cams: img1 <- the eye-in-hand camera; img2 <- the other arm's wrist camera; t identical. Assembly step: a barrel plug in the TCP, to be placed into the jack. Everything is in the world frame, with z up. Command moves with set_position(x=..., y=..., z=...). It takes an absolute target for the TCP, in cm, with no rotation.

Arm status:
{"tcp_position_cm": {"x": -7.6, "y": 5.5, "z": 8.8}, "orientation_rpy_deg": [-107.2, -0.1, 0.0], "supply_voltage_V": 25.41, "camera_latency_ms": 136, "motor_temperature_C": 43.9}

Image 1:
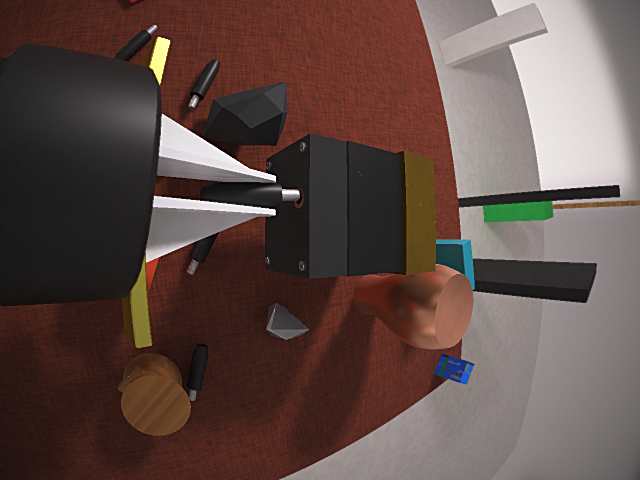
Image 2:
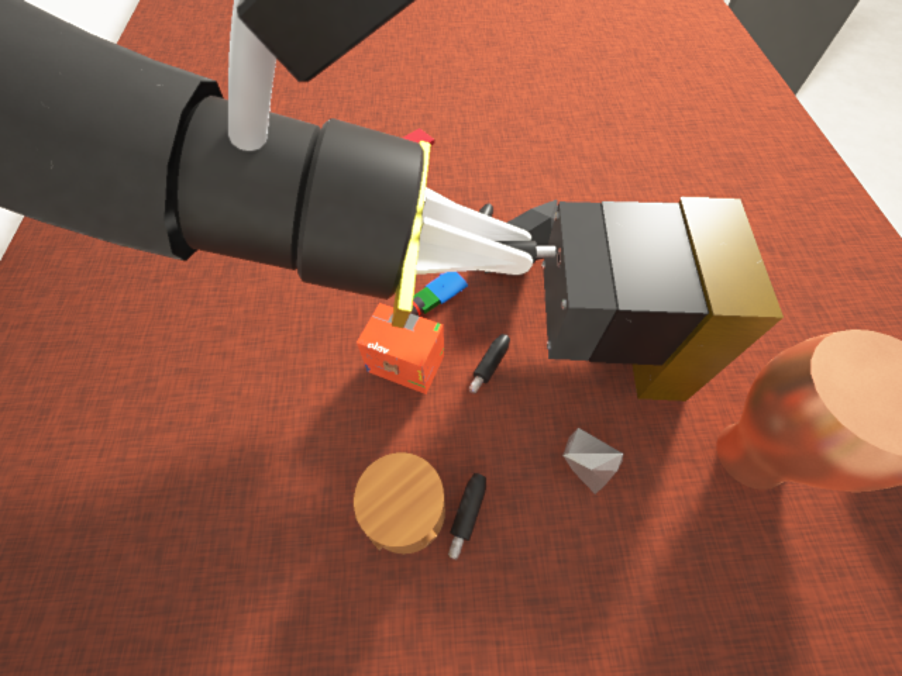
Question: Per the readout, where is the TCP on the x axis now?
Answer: -7.6
